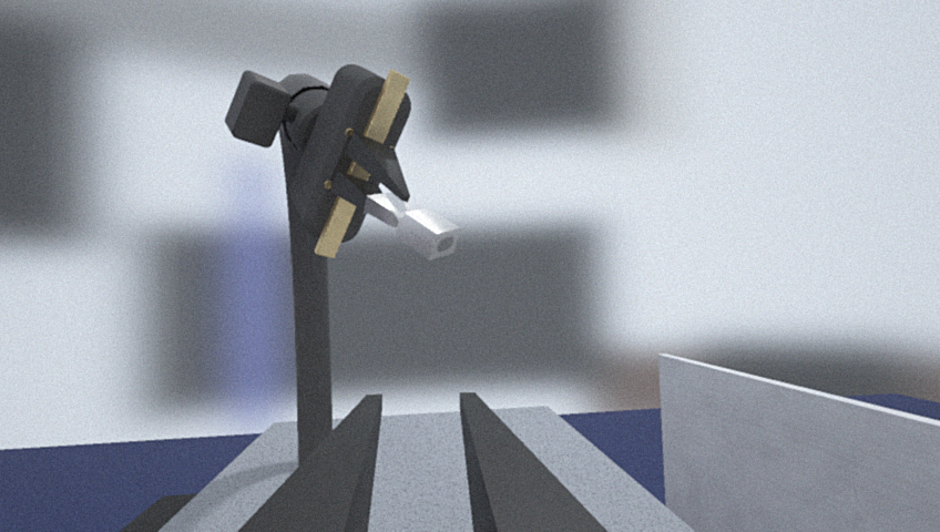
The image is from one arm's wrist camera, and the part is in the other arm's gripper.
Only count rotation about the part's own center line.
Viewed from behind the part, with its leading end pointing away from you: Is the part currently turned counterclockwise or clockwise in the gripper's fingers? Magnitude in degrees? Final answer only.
16.3° clockwise
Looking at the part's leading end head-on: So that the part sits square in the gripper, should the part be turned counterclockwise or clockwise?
clockwise
